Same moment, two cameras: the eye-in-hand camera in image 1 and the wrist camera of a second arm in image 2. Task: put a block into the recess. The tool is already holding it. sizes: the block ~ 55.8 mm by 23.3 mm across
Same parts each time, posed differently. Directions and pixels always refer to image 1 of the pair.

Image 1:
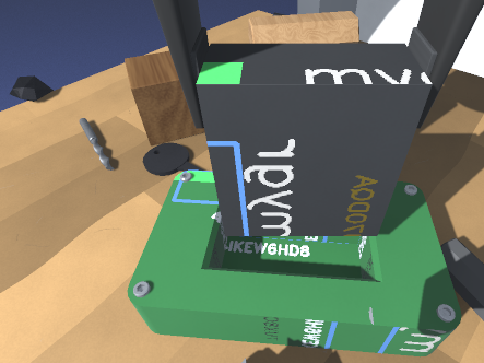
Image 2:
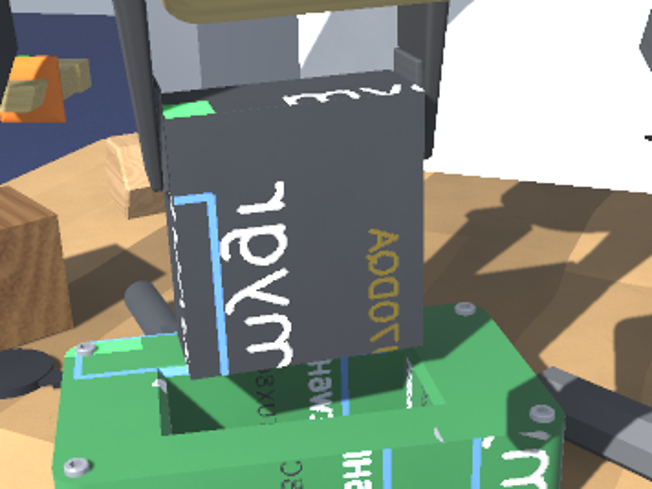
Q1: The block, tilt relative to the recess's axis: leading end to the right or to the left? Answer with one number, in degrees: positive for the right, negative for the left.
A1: 0
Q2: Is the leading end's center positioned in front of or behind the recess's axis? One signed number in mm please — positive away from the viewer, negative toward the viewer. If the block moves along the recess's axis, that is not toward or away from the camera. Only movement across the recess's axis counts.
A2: 6.7
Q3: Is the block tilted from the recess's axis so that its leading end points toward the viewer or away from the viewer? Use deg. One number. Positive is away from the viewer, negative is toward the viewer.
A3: 0
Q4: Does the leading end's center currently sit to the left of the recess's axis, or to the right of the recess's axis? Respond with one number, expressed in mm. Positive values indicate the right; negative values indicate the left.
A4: 2.1
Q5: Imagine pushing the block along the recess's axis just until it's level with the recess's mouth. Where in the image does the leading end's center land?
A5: (298, 224)
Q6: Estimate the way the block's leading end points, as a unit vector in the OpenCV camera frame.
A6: [0.00, 0.72, 0.70]

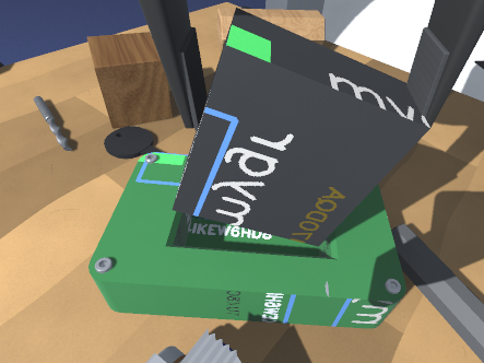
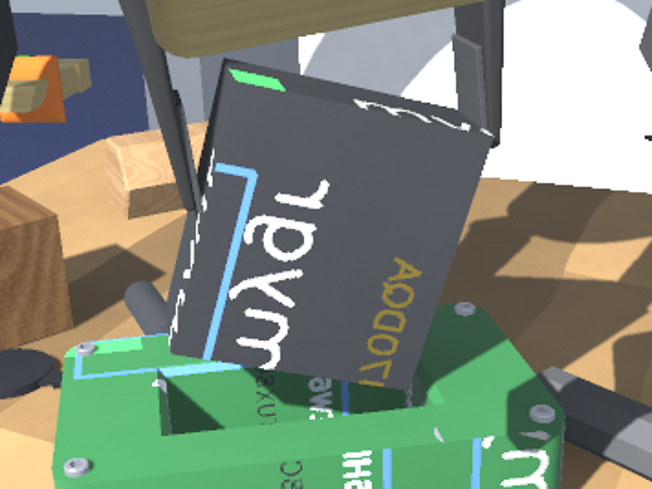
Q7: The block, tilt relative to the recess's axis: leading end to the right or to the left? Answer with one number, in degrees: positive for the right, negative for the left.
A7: -17
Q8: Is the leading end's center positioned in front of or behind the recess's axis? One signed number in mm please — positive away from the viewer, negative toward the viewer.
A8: -1.9
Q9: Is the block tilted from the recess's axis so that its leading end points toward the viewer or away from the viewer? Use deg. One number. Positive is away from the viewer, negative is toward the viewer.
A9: 0
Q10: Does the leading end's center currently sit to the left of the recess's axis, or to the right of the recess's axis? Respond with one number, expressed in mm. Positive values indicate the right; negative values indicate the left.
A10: -2.2
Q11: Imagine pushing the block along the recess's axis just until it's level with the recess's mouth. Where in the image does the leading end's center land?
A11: (250, 221)
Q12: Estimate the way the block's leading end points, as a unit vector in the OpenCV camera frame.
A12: [-0.40, 0.65, 0.65]

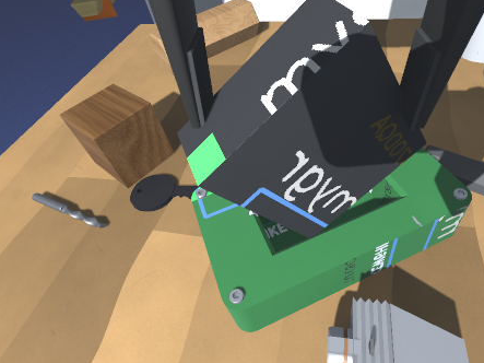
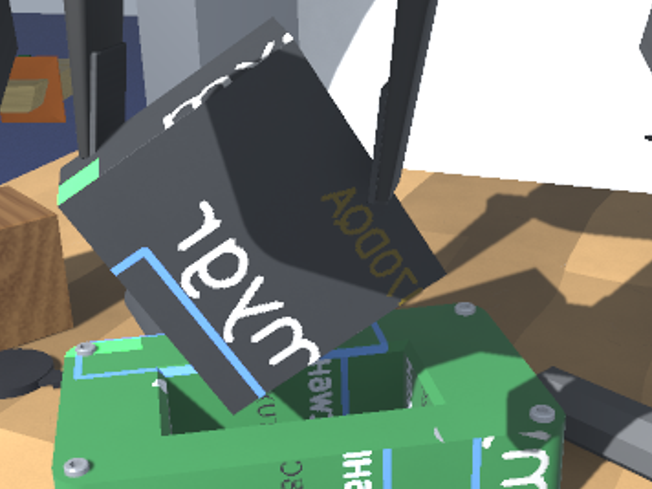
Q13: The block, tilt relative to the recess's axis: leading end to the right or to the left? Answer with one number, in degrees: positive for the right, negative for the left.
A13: 25
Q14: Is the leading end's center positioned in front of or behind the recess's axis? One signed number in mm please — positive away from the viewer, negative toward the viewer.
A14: -2.4
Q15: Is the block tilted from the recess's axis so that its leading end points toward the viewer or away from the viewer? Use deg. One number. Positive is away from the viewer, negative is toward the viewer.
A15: 19
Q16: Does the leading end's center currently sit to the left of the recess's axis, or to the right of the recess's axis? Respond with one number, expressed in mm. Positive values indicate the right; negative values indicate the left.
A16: 10.0
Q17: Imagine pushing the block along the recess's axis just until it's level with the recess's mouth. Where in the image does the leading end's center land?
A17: (347, 202)
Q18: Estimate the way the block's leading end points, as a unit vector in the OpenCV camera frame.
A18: [0.55, 0.37, 0.75]

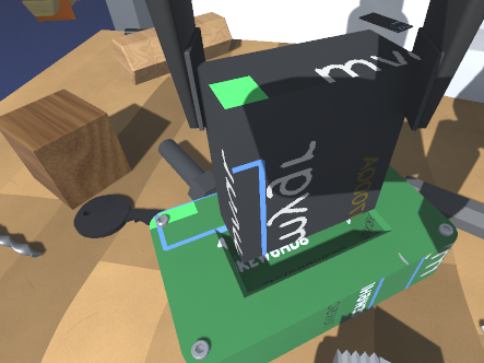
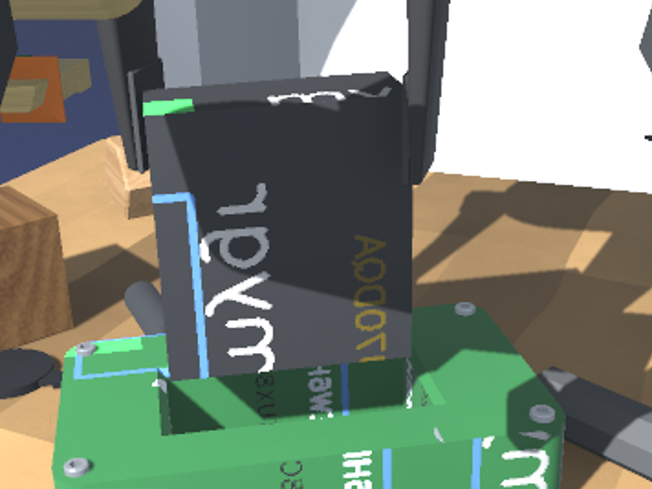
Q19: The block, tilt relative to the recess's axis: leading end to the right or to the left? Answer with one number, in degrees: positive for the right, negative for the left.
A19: 0
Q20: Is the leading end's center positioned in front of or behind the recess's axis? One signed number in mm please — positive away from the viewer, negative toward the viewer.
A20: 1.0
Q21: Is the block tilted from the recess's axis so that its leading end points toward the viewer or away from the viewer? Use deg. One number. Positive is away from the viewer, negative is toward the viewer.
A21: 0
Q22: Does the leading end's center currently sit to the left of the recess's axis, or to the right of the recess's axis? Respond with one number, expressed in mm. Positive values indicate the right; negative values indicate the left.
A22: -2.6
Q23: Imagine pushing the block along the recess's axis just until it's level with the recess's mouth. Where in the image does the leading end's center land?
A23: (297, 226)
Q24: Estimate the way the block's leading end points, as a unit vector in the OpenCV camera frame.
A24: [-0.01, 0.72, 0.69]
